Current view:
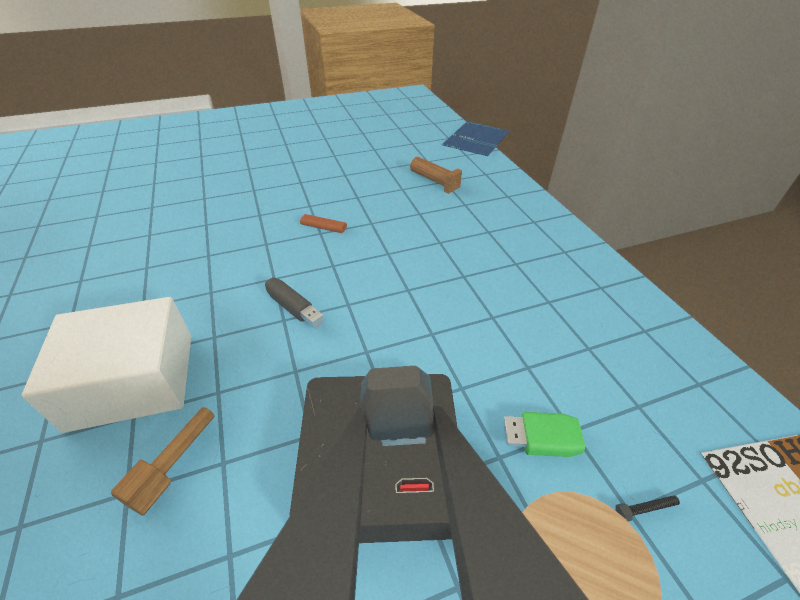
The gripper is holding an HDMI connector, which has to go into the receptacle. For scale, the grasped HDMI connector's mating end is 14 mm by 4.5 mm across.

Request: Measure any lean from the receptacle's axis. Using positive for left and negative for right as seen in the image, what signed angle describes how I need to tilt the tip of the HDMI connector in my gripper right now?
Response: 5°
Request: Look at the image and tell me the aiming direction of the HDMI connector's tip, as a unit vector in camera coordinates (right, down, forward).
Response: [0.09, 0.71, 0.70]
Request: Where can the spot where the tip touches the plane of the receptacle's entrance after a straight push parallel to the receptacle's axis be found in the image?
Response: (402, 489)
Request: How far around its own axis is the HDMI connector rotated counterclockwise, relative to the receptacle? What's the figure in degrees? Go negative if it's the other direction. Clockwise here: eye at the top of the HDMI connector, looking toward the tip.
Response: -1
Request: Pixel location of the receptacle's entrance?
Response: (414, 485)
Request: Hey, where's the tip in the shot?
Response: (404, 438)
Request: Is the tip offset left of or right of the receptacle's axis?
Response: Left
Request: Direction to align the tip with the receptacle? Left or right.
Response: Right
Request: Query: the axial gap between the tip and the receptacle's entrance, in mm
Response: 41
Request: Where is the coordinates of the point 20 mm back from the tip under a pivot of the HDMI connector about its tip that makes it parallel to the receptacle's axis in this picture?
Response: (404, 405)
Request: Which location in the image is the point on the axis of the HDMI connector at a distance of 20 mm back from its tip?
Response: (398, 405)
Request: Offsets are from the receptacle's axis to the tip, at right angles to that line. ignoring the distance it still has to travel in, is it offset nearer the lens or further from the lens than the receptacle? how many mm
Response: nearer the lens, 2 mm
